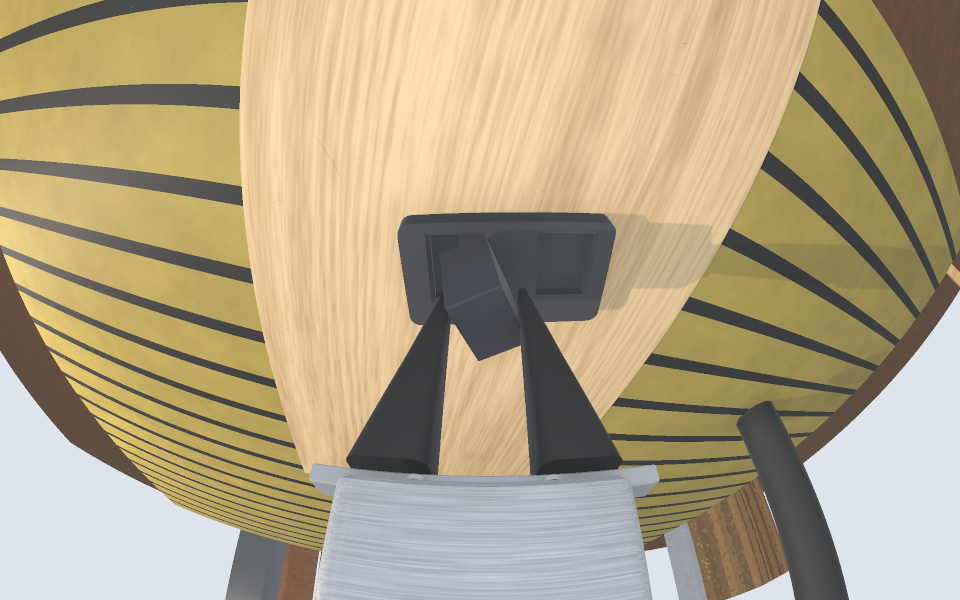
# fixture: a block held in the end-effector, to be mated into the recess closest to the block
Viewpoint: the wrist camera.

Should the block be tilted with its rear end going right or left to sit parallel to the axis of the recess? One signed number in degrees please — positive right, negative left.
-6.1

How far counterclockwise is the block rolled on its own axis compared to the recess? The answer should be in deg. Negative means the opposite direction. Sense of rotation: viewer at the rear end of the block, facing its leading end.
21.6

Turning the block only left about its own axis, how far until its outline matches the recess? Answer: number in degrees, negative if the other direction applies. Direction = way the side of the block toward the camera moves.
-21.6

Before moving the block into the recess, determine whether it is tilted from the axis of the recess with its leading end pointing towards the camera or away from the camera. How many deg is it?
away, 0.3°

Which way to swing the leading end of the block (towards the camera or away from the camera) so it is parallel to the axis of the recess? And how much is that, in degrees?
towards, 0.3°

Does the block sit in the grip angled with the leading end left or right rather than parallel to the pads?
left

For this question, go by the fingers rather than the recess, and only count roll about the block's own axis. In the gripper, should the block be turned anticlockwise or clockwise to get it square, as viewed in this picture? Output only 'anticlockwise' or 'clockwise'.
clockwise

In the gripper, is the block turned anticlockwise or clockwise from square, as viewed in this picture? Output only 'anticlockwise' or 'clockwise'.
anticlockwise

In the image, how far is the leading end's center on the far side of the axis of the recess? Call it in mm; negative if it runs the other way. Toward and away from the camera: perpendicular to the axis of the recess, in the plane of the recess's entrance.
-0.8

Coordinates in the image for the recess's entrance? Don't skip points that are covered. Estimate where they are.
[458, 269]

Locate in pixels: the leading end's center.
[476, 271]

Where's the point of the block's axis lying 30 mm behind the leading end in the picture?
[485, 311]

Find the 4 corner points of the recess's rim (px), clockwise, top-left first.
[429, 237], [484, 235], [484, 298], [435, 299]

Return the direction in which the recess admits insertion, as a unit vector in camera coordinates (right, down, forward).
[-0.03, -0.62, 0.78]

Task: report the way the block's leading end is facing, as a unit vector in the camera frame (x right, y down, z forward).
[-0.14, -0.62, 0.78]

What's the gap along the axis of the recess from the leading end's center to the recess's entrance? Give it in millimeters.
3.4 mm

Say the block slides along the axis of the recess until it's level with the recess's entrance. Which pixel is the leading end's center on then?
[476, 267]

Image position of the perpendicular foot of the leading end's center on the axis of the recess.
[458, 273]

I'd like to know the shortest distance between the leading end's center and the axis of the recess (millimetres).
8.6 mm
